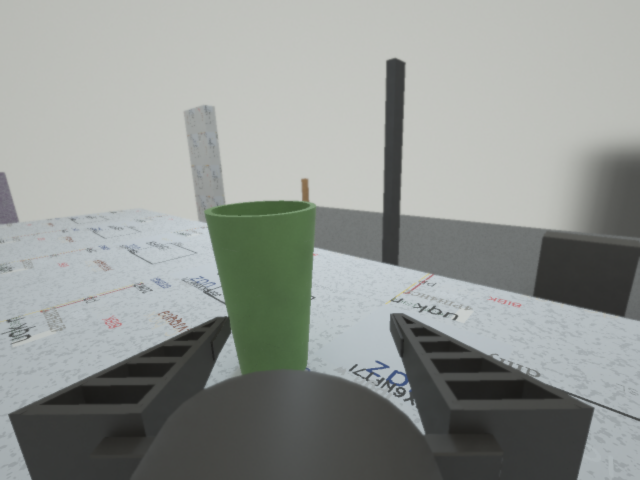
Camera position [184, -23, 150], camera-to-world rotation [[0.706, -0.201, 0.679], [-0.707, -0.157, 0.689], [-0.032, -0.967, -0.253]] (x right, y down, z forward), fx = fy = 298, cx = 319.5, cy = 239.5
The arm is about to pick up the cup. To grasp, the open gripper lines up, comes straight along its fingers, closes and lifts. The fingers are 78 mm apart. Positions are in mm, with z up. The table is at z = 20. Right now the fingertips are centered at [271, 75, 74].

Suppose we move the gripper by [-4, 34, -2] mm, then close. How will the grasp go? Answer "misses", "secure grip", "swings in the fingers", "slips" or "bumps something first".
slips
